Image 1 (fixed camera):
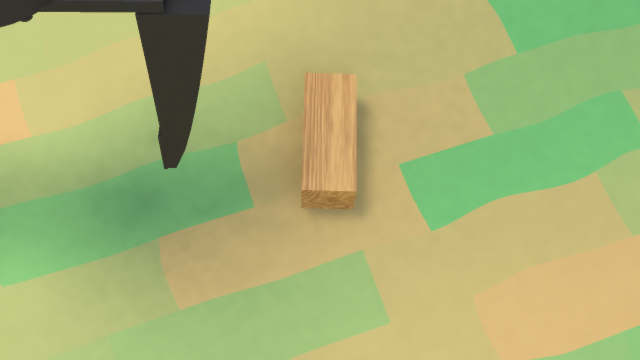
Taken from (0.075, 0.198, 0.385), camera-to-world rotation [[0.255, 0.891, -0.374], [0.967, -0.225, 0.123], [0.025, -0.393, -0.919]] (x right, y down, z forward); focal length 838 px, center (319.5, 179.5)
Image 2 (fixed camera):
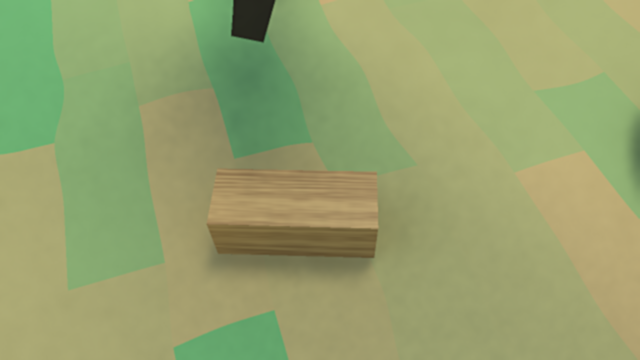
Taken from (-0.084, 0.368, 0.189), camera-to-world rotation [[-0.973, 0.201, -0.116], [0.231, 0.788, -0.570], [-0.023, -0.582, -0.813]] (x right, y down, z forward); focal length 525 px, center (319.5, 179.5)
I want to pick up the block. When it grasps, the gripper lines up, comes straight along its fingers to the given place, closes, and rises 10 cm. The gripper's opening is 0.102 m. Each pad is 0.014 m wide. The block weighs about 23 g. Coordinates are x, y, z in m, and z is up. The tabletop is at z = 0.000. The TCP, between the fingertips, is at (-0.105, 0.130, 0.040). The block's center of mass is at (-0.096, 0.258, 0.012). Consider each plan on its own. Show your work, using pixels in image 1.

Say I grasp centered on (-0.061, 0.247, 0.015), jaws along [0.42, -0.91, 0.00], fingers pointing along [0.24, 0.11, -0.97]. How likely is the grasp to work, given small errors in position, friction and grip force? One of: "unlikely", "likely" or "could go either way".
Open fingertips: (242, 271) and (407, 145)
Their height above the table: 0.015 m
Way in: clear.
The fingers overlap it by 0.011 m from their tips.
They meet a corner or a slope.
That's too steep for friction to hold.
Answer: unlikely

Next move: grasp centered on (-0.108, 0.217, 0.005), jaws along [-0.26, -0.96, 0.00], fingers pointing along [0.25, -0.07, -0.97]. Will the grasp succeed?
Open fingertips: (142, 142) and (346, 146)
Their height above the table: 0.005 m
Way in: a finger hits the block at (348, 109).
Answer: No.

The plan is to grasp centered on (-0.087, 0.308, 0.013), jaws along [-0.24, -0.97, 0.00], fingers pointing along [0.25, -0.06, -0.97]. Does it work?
Open fingertips: (329, 132) and (534, 133)
Their height above the table: 0.013 m
Way in: a finger hits the block at (329, 105).
Answer: No

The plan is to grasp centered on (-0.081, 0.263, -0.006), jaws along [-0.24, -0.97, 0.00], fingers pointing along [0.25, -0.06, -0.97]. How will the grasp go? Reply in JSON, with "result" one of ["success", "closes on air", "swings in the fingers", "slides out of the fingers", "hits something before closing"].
Open fingertips: (244, 180) and (444, 180)
Their height above the table: -0.006 m
Way in: a finger hits the table at (243, 160).
Answer: {"result": "hits something before closing"}
